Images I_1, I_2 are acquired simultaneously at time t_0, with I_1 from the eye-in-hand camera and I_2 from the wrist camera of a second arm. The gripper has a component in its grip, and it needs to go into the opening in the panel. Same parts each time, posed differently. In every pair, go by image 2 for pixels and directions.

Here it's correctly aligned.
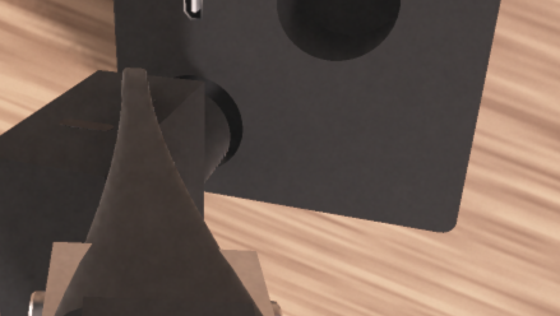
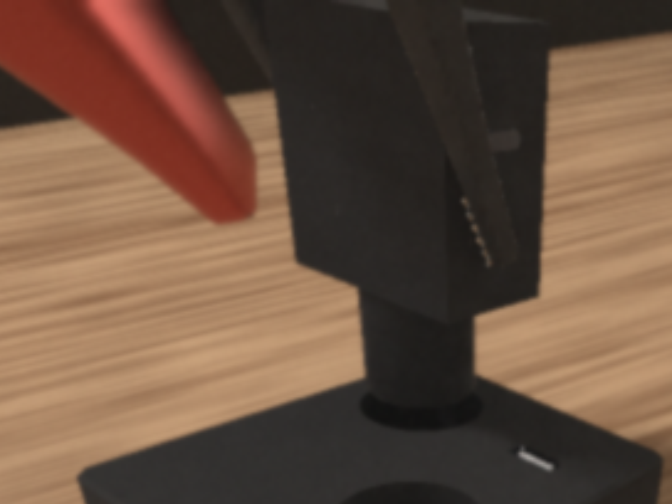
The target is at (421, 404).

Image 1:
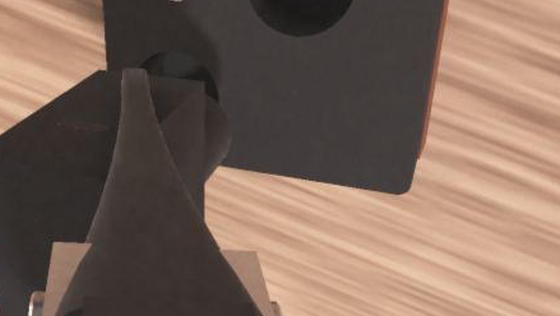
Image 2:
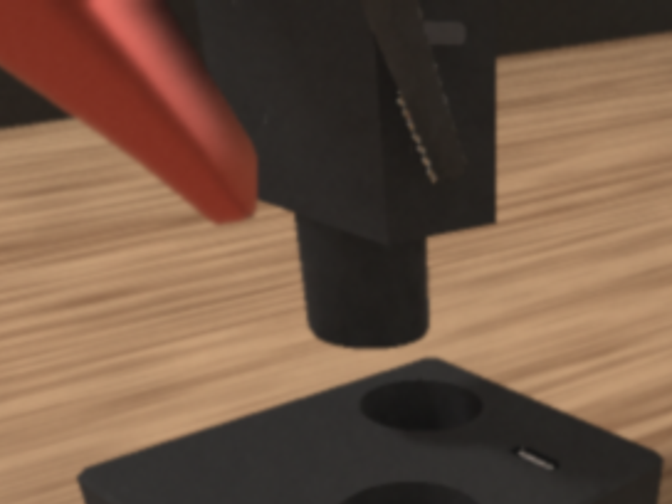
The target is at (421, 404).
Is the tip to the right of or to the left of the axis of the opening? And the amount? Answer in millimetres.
left, 12.6 mm
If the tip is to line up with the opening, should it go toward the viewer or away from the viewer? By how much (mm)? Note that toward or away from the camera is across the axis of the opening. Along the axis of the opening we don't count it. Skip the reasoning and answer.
away, 9.7 mm
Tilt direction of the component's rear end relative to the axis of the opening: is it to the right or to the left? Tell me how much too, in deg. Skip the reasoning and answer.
0 deg
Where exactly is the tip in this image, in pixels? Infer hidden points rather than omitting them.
(370, 329)
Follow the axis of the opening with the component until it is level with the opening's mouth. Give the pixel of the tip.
(377, 419)
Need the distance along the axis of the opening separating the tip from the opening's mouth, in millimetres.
25.6 mm

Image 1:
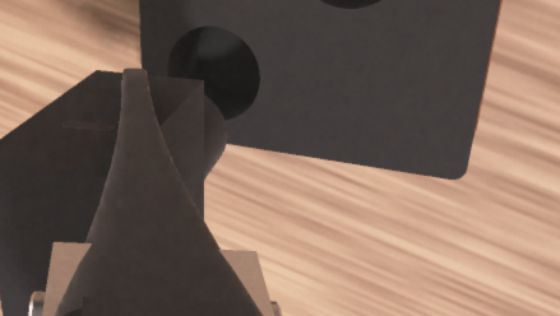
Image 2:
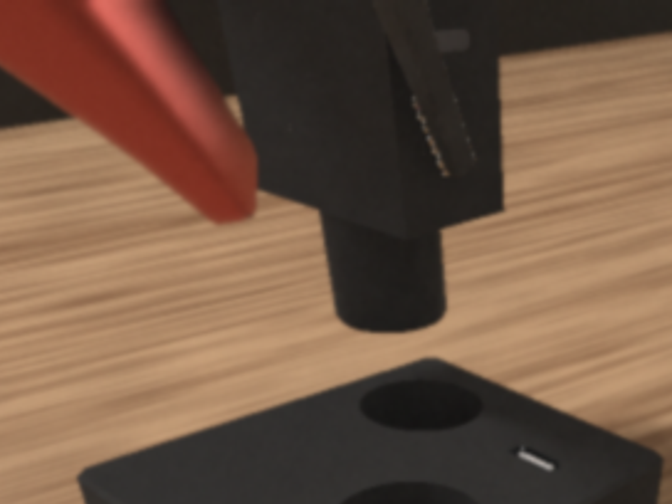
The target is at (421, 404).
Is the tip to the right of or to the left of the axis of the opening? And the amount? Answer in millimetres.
left, 6.9 mm
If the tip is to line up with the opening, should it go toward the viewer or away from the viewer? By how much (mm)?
toward, 9.6 mm
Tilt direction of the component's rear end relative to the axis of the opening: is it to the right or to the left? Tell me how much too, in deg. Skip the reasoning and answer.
left, 3 deg
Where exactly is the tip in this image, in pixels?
(392, 313)
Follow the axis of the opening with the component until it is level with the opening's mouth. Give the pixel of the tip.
(397, 390)
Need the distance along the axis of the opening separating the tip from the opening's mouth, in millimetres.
23.0 mm

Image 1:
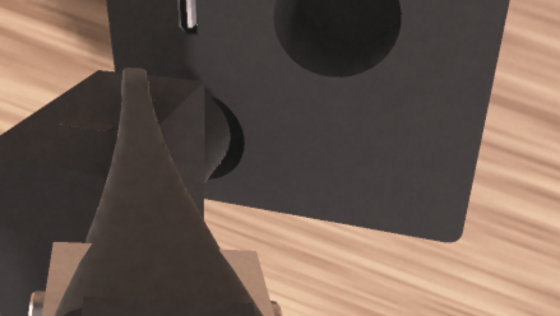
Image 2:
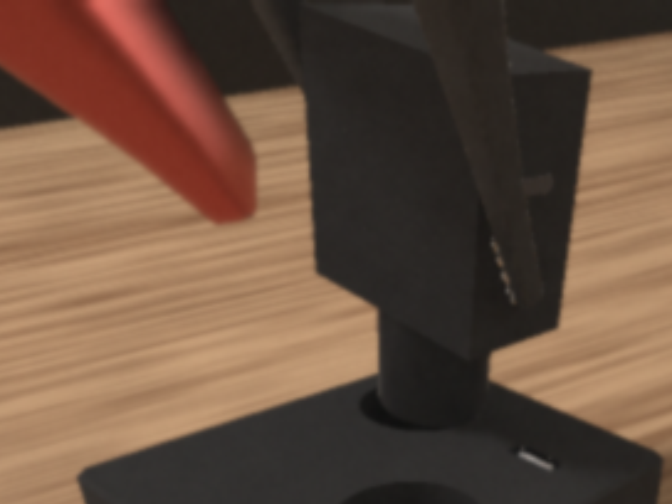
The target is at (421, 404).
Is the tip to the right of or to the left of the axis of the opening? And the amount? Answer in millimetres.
right, 3.3 mm
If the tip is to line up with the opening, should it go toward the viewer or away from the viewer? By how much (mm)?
away, 1.0 mm
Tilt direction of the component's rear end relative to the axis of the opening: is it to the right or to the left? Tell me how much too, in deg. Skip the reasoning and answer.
right, 3 deg
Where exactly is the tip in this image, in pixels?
(433, 400)
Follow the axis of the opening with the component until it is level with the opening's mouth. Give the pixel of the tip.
(433, 405)
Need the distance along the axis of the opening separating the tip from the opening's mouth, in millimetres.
1.7 mm
